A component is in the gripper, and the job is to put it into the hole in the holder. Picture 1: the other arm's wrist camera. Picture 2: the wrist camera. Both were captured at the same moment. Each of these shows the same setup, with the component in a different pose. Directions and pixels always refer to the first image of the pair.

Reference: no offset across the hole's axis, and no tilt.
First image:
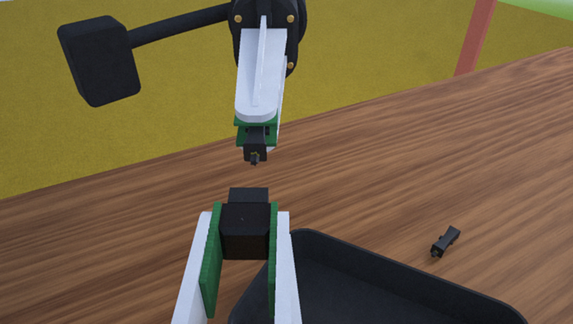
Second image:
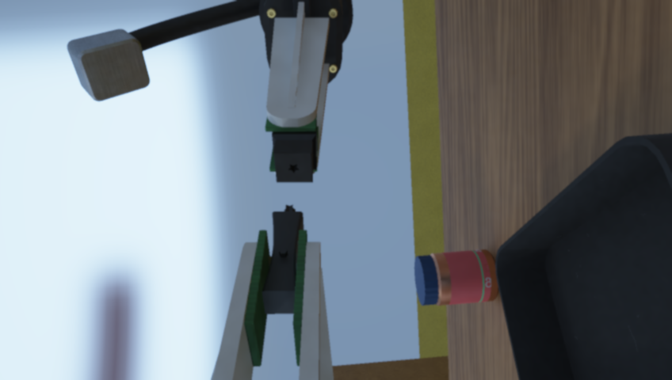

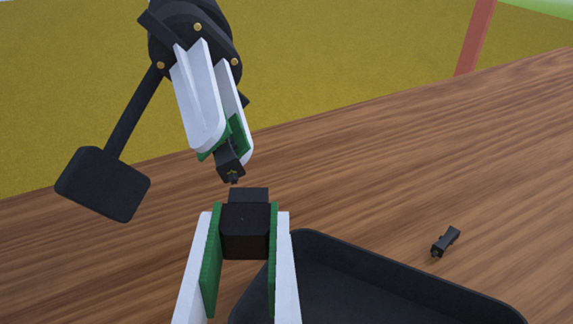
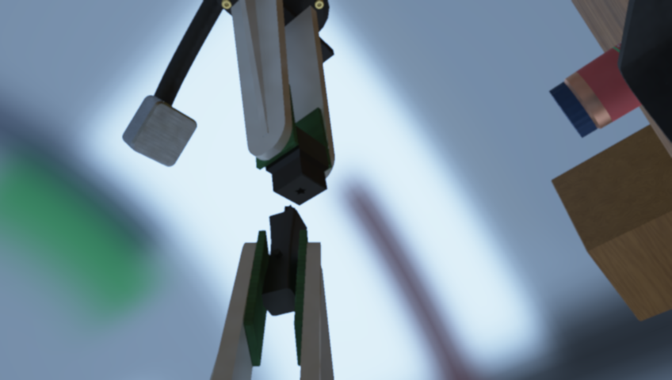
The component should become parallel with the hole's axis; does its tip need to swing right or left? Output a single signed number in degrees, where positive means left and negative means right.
16

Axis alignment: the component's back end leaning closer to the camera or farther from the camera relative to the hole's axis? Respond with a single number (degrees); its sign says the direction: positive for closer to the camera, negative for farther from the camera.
-6
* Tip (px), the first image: (234, 181)
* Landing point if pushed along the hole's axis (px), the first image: (231, 199)

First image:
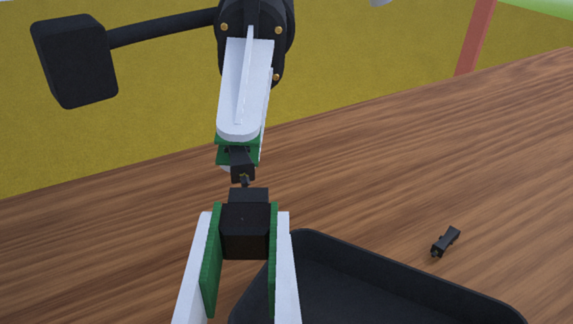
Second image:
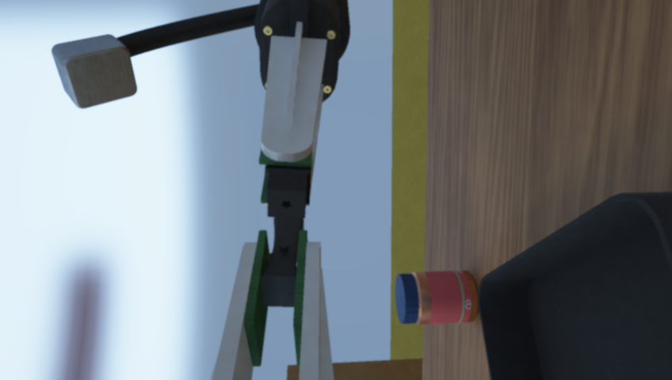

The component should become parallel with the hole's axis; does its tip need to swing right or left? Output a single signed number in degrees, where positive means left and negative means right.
14
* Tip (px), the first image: (245, 185)
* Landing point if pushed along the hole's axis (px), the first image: (243, 204)

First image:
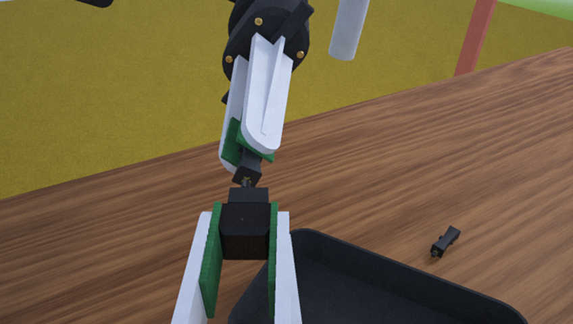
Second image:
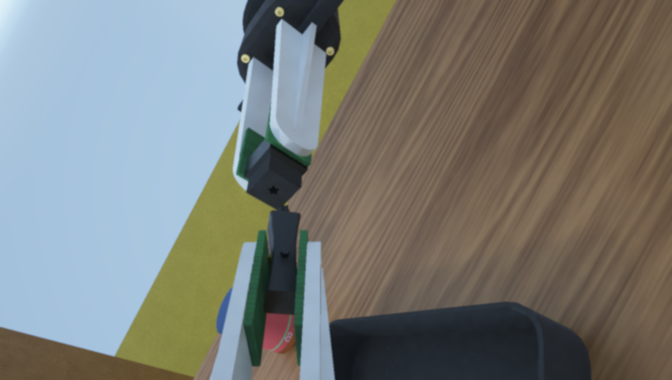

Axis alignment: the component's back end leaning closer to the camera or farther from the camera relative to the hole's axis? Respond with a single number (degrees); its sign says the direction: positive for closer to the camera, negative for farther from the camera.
-3
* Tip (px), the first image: (245, 188)
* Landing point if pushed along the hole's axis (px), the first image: (243, 206)

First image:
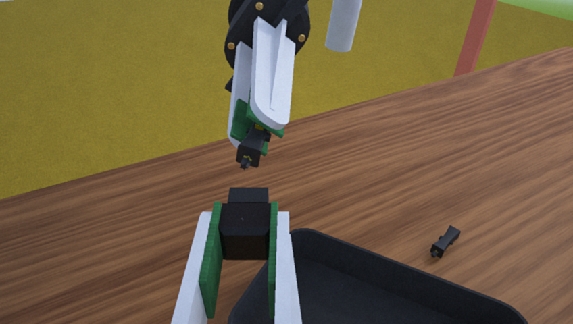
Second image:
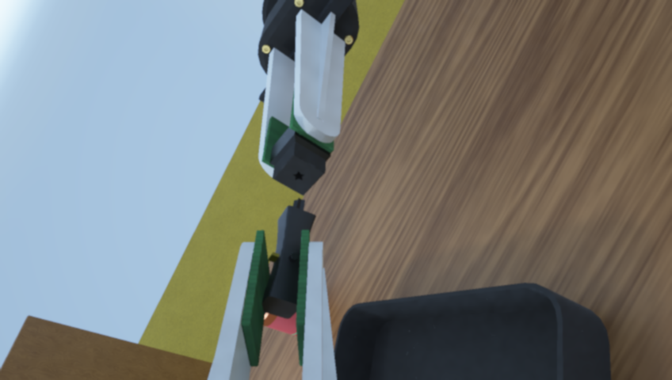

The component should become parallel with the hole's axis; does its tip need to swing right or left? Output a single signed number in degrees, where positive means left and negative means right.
-11
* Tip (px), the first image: (243, 166)
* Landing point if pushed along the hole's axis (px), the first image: (239, 198)

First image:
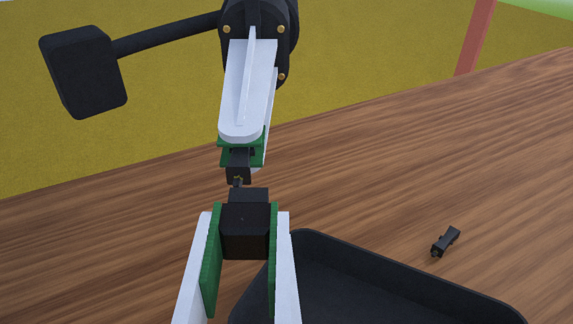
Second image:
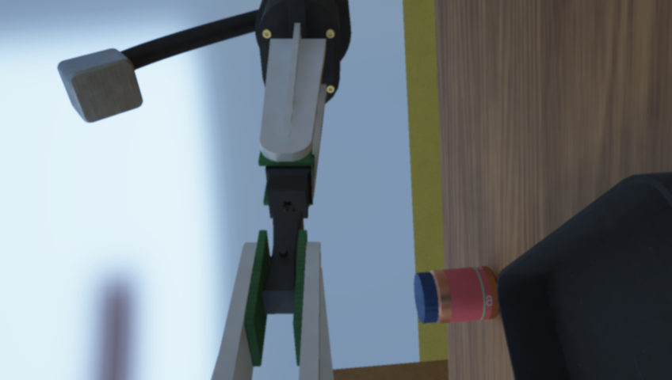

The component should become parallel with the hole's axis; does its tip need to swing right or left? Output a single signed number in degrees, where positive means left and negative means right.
0

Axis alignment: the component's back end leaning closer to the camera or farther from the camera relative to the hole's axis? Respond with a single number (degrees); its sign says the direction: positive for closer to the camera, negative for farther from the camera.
0
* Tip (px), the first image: (236, 188)
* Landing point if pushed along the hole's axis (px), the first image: (234, 203)
